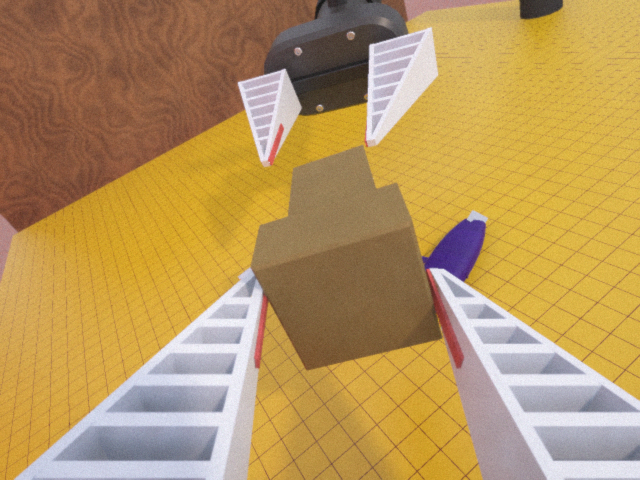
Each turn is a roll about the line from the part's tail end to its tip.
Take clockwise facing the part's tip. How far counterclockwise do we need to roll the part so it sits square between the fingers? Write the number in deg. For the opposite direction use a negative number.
19.7
